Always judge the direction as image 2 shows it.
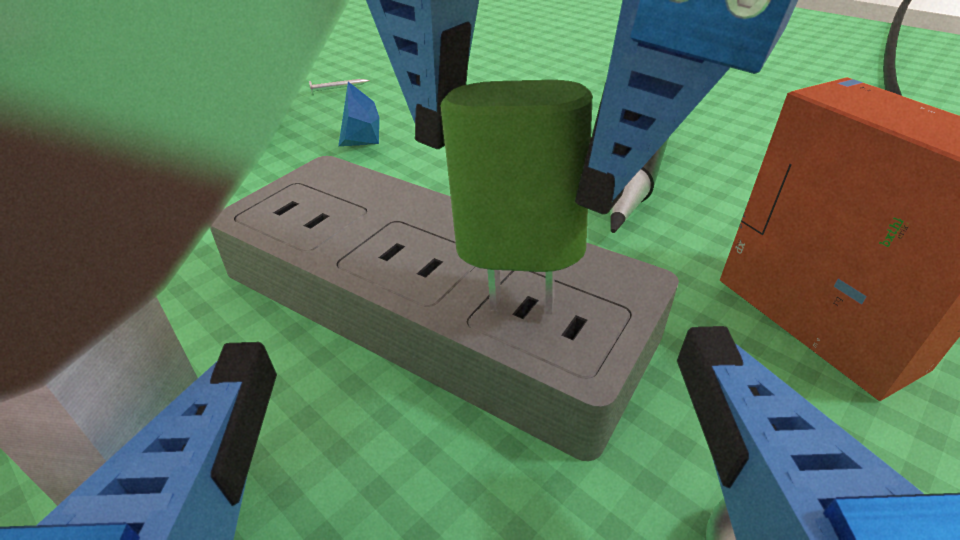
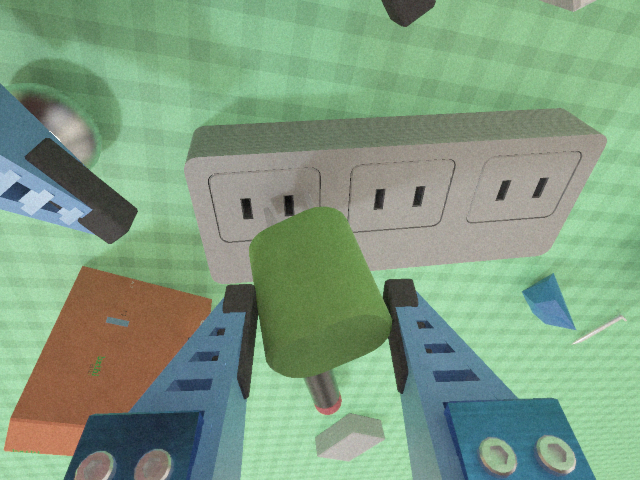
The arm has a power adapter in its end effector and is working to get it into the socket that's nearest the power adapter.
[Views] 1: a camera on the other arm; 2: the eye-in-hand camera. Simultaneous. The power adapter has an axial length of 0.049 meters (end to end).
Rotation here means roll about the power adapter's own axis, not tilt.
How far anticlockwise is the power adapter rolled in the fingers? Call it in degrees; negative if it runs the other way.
19.6
